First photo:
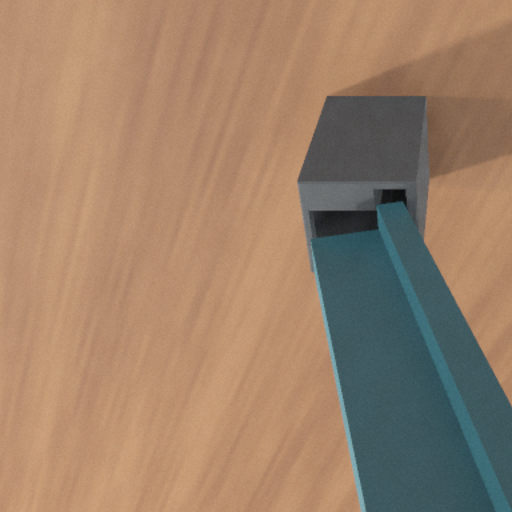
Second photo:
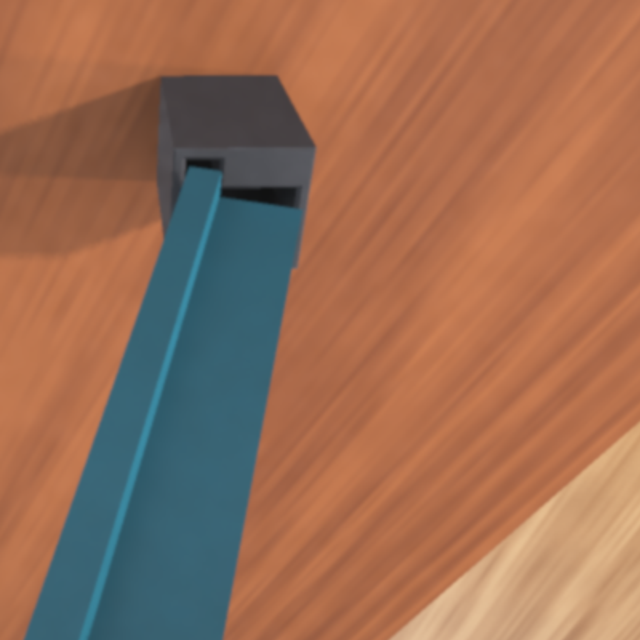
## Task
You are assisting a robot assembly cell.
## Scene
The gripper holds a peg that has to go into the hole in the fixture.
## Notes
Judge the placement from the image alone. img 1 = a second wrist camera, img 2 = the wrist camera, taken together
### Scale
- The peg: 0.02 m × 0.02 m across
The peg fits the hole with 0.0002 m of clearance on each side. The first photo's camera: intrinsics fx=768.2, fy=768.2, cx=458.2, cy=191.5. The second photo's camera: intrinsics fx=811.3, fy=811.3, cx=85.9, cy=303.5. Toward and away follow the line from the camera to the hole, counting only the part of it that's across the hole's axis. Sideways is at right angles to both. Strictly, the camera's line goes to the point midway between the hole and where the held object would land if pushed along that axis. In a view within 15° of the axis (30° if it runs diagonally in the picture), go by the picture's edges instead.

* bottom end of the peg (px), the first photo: (359, 248)
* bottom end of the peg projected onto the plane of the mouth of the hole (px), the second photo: (239, 204)
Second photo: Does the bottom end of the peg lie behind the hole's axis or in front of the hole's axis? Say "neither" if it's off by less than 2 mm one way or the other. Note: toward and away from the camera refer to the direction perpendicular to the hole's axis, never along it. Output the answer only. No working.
neither
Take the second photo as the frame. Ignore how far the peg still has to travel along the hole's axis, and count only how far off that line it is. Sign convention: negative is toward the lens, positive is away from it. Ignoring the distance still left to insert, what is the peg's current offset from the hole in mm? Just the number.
-1.5
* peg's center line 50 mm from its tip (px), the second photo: (184, 443)
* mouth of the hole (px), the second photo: (238, 212)
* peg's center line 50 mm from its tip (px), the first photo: (403, 380)
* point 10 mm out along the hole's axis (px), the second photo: (246, 238)
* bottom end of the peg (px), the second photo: (243, 215)
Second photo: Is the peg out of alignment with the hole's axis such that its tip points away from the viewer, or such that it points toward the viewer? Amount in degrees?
toward, 6.7°
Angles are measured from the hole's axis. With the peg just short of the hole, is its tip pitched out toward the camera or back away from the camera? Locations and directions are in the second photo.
Out toward the camera
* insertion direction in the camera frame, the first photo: [0.02, -0.56, 0.83]
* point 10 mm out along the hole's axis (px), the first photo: (355, 259)
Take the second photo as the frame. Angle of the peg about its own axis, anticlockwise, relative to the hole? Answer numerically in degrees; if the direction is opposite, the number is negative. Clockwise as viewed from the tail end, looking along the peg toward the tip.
0.0
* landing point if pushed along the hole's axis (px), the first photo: (361, 235)
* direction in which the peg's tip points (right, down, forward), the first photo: [-0.26, -0.35, 0.90]
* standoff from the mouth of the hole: 0.0045 m
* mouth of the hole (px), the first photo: (361, 230)
